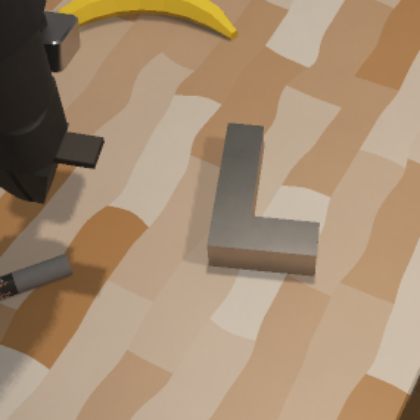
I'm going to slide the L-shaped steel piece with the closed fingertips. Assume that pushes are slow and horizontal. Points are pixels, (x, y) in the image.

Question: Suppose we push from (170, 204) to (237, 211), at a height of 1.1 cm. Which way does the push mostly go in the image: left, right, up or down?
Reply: right

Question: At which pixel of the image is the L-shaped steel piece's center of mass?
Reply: (251, 209)

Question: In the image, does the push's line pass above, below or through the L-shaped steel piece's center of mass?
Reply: Through it

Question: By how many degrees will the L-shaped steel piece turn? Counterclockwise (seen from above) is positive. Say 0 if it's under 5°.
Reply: 0
